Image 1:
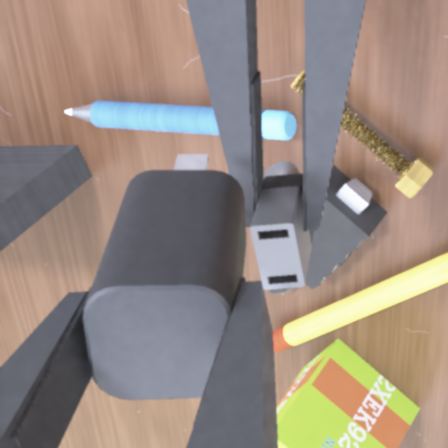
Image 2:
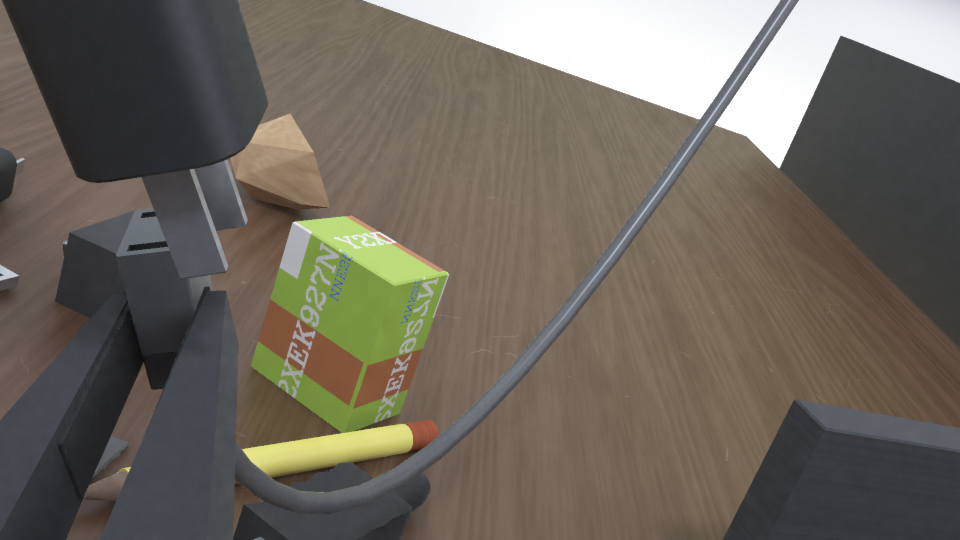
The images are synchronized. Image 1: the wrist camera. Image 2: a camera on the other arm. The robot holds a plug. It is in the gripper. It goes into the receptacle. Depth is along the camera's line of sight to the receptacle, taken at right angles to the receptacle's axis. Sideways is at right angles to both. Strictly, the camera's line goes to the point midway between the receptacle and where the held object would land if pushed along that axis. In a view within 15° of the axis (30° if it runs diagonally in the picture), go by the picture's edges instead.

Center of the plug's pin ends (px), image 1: (195, 183)
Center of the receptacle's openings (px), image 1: (278, 257)
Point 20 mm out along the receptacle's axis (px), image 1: (267, 306)
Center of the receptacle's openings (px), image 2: (157, 228)
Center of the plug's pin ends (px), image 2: (216, 250)
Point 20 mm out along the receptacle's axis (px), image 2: (129, 110)
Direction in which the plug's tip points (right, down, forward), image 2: [0.17, 0.84, 0.51]
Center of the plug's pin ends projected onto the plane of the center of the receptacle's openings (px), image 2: (224, 290)
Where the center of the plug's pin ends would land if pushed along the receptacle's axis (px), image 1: (200, 170)
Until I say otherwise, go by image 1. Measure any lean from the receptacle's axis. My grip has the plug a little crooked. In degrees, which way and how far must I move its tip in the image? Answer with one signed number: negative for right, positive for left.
-5°
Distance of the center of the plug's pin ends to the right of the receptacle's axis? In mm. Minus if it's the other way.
-22
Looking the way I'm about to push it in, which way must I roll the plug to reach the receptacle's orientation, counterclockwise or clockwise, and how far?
Counterclockwise, 8°.
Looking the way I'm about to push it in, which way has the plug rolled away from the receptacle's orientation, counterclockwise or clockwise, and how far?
Clockwise, 8°.
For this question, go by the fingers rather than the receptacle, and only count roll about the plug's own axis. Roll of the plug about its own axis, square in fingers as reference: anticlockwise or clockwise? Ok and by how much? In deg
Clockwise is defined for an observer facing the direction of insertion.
Clockwise, 8°
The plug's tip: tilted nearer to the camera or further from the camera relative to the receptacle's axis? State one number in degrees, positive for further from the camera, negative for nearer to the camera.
5
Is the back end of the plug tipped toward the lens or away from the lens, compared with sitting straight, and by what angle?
Toward the lens, 5°
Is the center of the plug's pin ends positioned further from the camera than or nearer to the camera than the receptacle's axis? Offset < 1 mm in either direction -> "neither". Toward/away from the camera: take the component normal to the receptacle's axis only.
Nearer
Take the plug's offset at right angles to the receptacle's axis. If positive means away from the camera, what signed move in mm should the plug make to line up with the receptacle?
+17 mm
